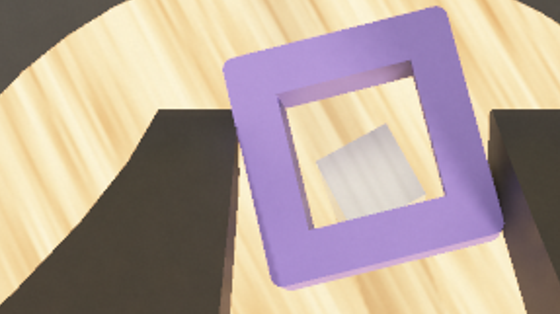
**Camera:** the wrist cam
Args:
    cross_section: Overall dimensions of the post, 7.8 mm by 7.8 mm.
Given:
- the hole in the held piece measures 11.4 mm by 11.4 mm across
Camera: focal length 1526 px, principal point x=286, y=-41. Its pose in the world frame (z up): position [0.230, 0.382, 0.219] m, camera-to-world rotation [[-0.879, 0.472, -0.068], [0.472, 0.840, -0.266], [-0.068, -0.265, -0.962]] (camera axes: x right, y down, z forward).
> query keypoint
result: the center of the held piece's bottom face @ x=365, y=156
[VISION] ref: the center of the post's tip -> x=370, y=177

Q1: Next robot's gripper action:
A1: Twist the held piece 15° anticlockwise, as seen from its rear end. Then guide it straight on.
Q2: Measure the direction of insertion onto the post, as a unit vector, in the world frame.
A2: [0.00, 0.00, -1.00]
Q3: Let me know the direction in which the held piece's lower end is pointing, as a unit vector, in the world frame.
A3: [-0.04, 0.00, -1.00]
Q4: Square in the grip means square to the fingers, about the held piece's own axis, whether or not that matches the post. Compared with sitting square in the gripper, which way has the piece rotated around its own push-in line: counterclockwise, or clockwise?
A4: It has rotated counterclockwise, by 13 degrees.
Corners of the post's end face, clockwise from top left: x=315, y=161, x=386, y=122, x=426, y=194, x=354, y=233
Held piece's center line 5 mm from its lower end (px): x=362, y=148
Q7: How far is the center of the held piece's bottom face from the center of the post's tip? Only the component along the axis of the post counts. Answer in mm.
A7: Can't tell exactly from nearly end-on: about 4 to 20 mm. A side view would help.
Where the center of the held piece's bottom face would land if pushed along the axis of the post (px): x=368, y=178
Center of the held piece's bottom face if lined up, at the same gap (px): x=367, y=155
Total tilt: 2°
